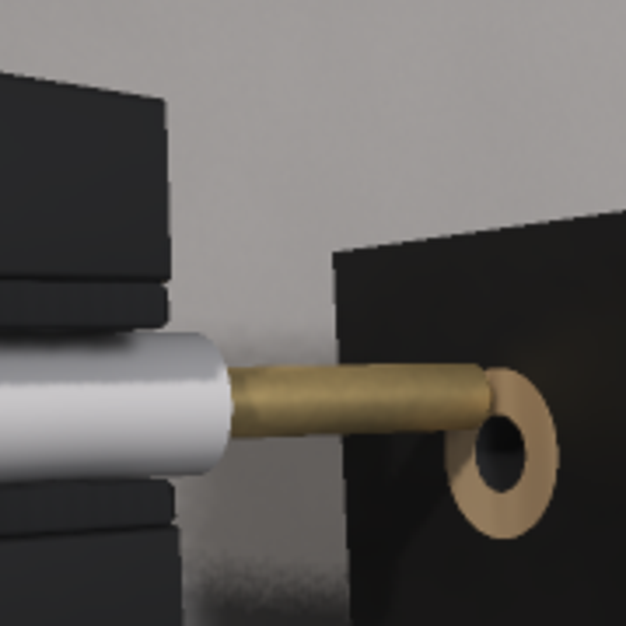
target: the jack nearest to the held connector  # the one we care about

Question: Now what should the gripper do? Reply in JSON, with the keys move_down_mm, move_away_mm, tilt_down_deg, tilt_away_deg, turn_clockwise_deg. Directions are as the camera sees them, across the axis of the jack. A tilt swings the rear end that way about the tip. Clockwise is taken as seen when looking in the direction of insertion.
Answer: {"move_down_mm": 3.5, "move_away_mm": -1.4, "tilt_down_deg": 0, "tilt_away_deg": -5, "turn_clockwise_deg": 0}
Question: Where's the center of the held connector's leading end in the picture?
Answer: (479, 396)
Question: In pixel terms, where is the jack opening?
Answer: (500, 453)
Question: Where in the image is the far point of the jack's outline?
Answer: (475, 454)
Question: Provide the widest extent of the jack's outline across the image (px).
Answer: 78
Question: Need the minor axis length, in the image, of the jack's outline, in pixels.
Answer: 51
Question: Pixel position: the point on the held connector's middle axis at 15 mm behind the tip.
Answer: (247, 402)
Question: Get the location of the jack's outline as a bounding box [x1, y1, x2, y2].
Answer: [475, 414, 526, 492]
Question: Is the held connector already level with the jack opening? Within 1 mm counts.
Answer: Yes
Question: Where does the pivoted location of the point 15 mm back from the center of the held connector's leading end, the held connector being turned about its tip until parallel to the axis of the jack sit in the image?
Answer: (260, 402)
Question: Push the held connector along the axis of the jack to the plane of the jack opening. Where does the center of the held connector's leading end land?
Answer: (482, 395)
